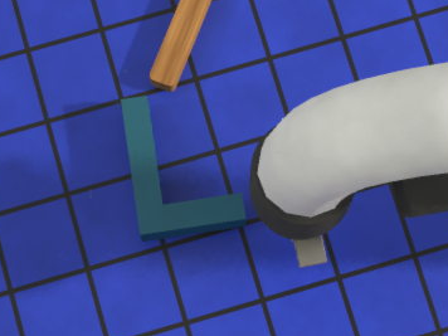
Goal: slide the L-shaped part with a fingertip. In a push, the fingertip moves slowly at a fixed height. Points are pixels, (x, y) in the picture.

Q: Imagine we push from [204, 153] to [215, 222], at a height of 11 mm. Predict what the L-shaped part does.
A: It slides, and turns clockwise by about 20° (seen from above).
